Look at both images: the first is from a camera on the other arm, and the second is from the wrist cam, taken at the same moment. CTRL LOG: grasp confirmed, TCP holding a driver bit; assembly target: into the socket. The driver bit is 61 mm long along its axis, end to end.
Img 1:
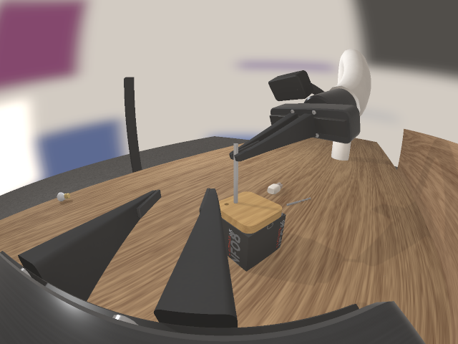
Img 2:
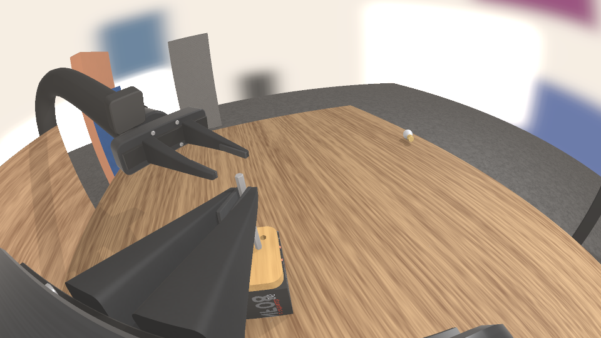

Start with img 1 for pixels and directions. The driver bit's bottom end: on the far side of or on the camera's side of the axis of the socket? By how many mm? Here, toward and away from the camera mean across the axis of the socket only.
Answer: far side, 3.0 mm
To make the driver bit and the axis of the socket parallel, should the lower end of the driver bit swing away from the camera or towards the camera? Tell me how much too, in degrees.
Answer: 0 degrees
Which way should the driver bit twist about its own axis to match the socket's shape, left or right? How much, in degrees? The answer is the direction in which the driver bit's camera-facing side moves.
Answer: Can't tell exactly from this view: somewhere between 2 degrees right and 43 degrees right. A closer look or another angle would help.
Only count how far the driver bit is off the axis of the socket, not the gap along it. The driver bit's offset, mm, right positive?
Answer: 9.4 mm
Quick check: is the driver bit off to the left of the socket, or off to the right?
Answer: It's off to the right.
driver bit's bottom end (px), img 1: x=235, y=202
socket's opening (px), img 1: x=226, y=204
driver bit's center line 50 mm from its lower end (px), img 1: x=235, y=155
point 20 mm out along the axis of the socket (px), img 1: x=226, y=186
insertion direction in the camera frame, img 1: [0.02, 0.94, 0.34]
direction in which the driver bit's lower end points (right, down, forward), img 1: [0.01, 0.94, 0.34]
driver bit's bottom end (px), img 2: x=258, y=247
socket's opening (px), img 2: x=263, y=237
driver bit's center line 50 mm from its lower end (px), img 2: x=242, y=191
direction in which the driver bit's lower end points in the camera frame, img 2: [0.07, 0.86, 0.51]
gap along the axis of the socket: 0.2 mm
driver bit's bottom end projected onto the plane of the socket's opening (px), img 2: x=258, y=247
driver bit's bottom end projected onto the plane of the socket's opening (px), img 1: x=235, y=202
